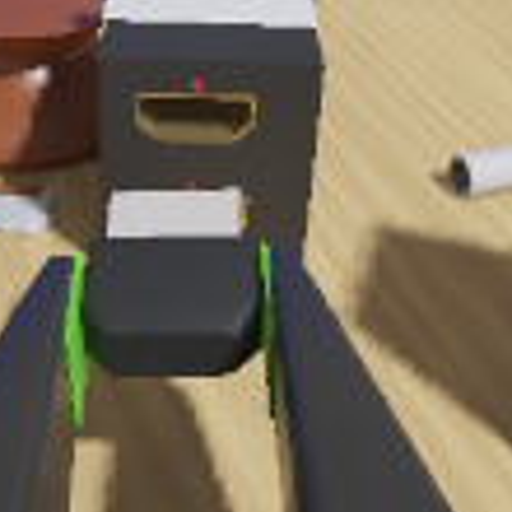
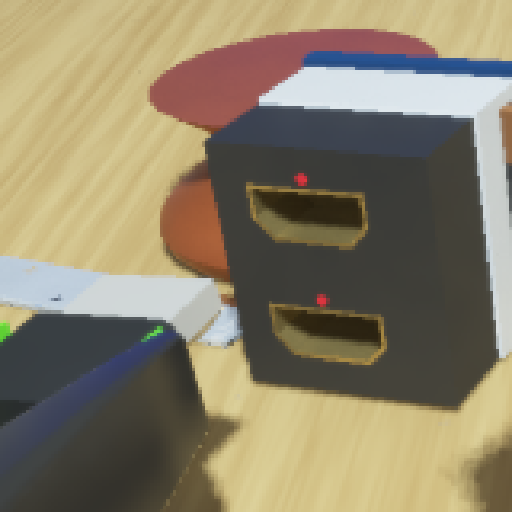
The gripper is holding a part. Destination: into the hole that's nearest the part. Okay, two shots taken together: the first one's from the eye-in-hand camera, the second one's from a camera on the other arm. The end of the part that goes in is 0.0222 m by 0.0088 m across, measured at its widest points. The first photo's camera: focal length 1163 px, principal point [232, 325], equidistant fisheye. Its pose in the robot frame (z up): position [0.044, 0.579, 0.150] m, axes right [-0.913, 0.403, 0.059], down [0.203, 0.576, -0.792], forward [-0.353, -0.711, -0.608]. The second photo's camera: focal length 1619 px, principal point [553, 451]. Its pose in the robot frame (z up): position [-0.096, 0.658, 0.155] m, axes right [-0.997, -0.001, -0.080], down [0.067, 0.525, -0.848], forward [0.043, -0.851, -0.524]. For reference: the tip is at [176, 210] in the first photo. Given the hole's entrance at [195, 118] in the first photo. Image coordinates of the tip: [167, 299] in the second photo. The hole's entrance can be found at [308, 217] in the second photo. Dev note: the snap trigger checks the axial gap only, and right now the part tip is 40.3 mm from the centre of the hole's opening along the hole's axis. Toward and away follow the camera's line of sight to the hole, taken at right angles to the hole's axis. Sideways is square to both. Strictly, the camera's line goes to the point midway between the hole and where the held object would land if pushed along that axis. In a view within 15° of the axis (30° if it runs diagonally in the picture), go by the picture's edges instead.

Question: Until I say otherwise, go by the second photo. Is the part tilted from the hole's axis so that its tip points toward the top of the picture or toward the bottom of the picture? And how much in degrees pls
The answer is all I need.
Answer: 3° up
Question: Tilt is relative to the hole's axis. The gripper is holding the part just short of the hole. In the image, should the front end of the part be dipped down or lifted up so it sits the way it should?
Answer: down
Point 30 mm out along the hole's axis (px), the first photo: [196, 192]
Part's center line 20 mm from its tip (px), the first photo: [173, 282]
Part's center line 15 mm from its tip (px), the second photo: [114, 346]
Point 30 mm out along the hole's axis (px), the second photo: [222, 287]
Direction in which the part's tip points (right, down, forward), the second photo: [0.38, -0.57, 0.73]
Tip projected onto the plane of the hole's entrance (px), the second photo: [288, 203]
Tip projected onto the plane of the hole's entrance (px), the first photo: [177, 107]
